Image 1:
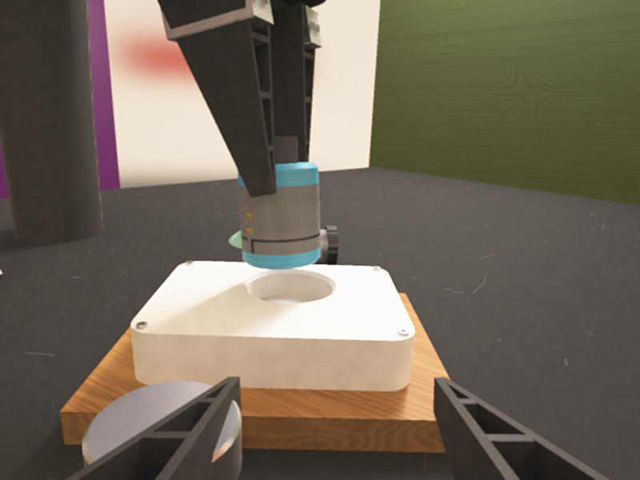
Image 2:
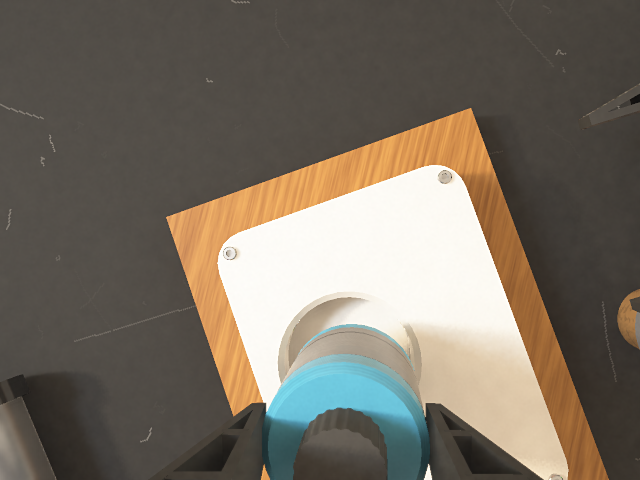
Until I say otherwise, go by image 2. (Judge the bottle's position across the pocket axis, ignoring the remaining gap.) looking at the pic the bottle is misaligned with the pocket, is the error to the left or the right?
to the right

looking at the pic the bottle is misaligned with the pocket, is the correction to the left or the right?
to the left

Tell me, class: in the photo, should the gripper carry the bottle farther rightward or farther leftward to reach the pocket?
It should carry it farther leftward.

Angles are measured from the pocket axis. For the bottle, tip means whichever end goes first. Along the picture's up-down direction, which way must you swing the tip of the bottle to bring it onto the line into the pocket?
Downward

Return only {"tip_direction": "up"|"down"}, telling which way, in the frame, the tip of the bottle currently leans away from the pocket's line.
{"tip_direction": "up"}

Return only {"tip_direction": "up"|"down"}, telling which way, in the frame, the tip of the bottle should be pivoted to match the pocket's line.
{"tip_direction": "down"}

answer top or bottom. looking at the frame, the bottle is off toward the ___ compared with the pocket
bottom

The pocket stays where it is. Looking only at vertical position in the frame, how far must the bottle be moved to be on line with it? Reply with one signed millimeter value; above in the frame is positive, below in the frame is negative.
+4.1 mm

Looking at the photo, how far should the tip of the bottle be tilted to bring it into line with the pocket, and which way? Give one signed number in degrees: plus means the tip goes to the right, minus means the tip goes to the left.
-3°

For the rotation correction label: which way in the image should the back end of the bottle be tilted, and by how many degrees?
Right, 3°
